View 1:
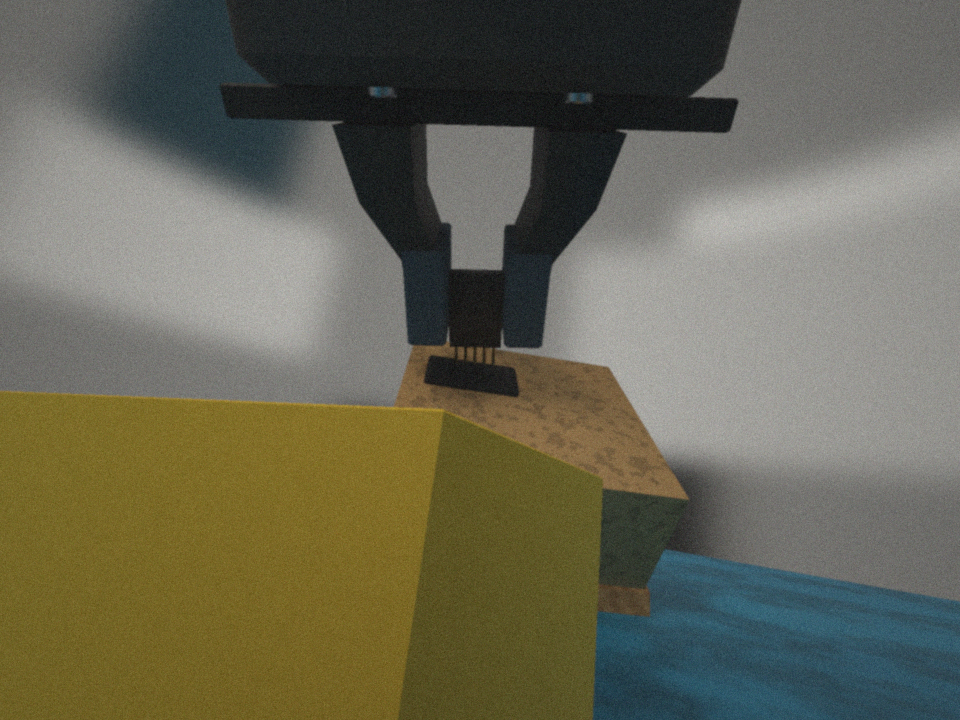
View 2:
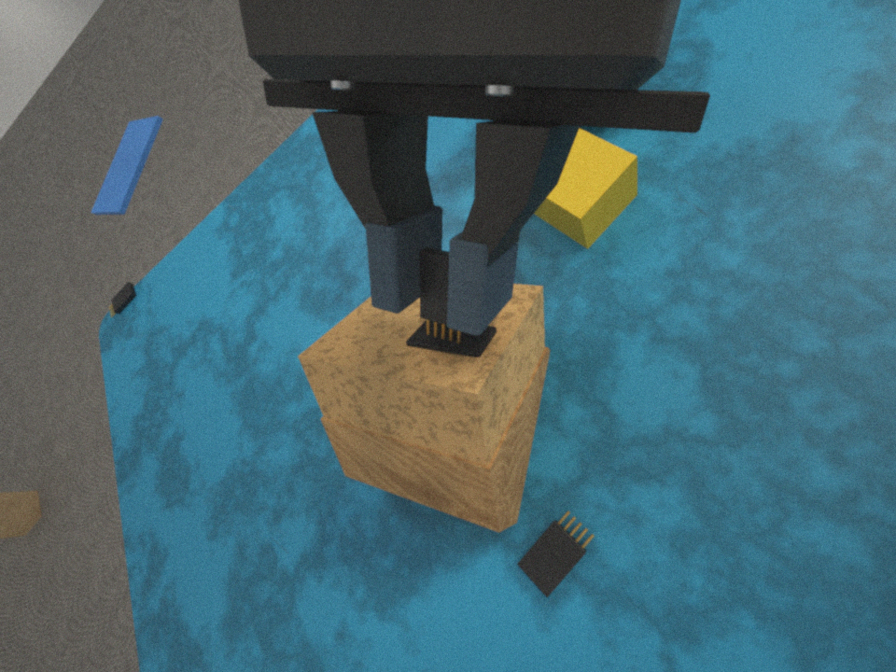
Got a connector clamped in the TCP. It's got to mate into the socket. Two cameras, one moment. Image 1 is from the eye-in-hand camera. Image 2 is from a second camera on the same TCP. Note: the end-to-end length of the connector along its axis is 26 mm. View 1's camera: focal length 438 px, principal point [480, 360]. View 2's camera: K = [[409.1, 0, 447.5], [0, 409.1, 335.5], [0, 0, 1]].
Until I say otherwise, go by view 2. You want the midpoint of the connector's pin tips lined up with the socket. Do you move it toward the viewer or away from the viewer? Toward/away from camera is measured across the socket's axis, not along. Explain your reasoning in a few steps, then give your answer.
View 2: tip at [443, 338], socket at [450, 333]
View 1: tip at [474, 362], socket at [472, 372]
Let g be the gap along the axis, d the offset away from view 2's camera, and s the offset to the right in view 2
s ≈ -2.5 mm
In view 2 it looks -0.9 mm out along the axis: 0.85 g + 0.53 d + 0.01 s = -0.9
In view 1 it looks 2.7 mm out along the axis: 0.89 g - 0.36 d - 0.27 s = 2.7
Solving: g = 1.0 mm, d = -3.2 mm
Answer: away
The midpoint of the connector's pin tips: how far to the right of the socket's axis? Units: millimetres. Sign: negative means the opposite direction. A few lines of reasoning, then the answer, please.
Tip at [443, 338], socket at [450, 333]
Gap along the axis ≈ 1.0 mm
Pushed straight in, it lands at [443, 340]
Its miss has a component of 8.1 px to the left
Scale that way ≈ 3.32 px/mm
Offset = 8.1 / 3.32 = 2.4 mm
Answer: -2.4
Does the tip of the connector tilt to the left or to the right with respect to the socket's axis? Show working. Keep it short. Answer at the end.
Tip at [443, 338]
20 mm back along its center line: [444, 275]
If it were straight, that would be at [431, 277]
The difference has a component of 13.1 px to the right
At about 3.69 px/mm, that's 13.1 / 3.69 = 3.6 mm
Its tail end leans asin(3.6 / 20) = 10° that way, so its tip points to the left
Answer: left
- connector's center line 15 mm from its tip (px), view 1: [475, 313]
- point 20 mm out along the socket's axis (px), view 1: [485, 302]
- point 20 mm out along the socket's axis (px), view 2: [440, 274]
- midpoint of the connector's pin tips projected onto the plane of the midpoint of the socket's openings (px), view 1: [474, 366]
